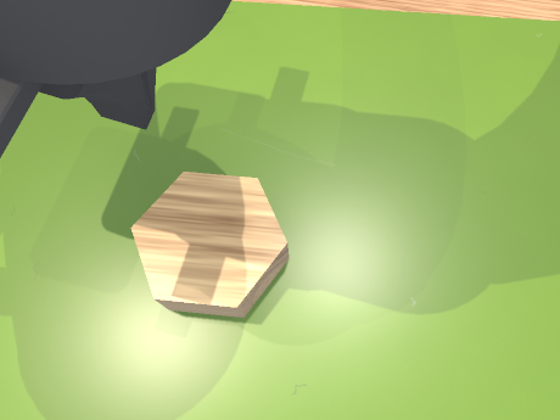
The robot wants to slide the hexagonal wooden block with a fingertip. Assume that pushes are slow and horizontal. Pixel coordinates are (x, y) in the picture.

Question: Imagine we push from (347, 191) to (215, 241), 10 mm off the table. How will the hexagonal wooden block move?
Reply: It slides along with almost no turn.
